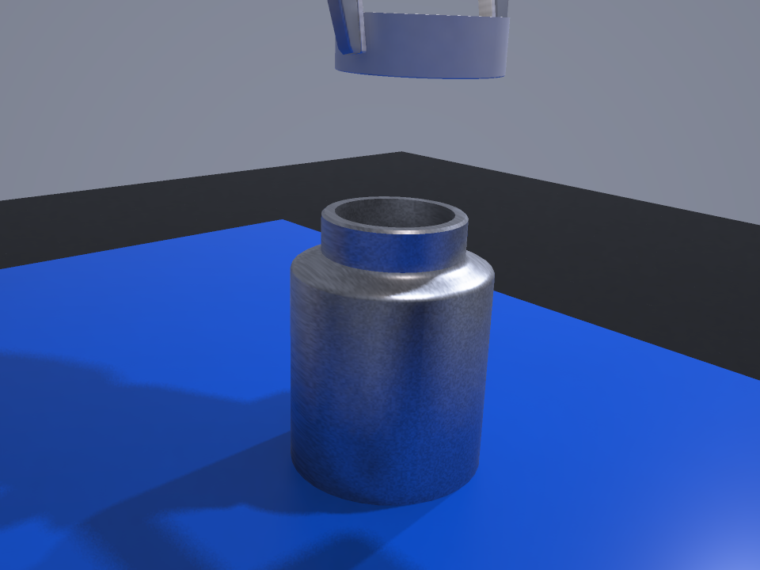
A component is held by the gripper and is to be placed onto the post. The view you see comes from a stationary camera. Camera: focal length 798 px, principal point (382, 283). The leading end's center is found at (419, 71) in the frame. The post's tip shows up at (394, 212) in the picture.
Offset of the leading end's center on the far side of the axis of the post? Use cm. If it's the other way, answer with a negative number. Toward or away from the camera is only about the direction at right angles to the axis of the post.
-0.3
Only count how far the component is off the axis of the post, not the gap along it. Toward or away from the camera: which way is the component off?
Toward the camera
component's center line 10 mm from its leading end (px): (421, 32)
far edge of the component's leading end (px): (419, 66)
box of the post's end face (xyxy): [324, 196, 465, 230]
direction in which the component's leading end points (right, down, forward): [-0.04, 0.95, 0.32]
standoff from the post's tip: 3.9 cm
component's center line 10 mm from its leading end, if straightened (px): (421, 32)
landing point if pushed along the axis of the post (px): (412, 215)
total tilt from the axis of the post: 0°
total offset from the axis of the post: 0.6 cm
